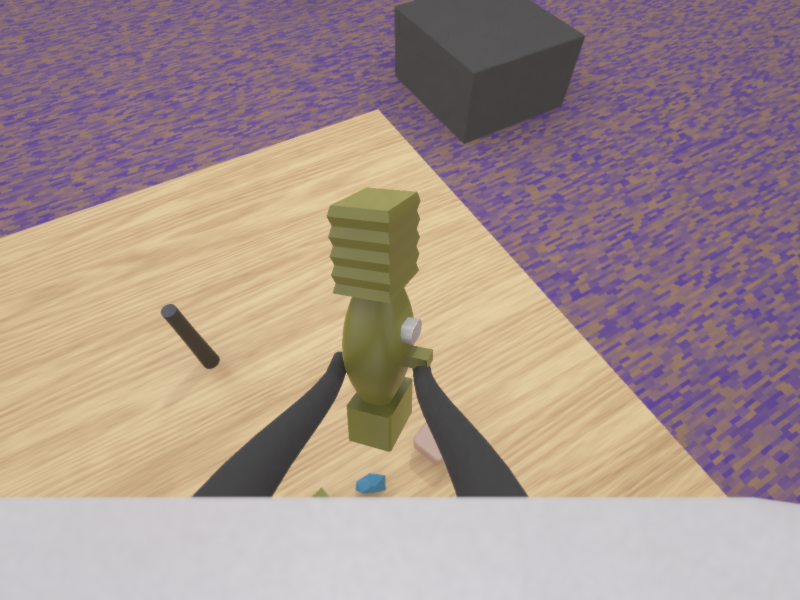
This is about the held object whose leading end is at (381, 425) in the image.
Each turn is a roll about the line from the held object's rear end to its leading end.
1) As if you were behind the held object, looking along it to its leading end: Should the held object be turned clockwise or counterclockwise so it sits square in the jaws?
counterclockwise
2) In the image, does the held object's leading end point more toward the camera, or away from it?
away
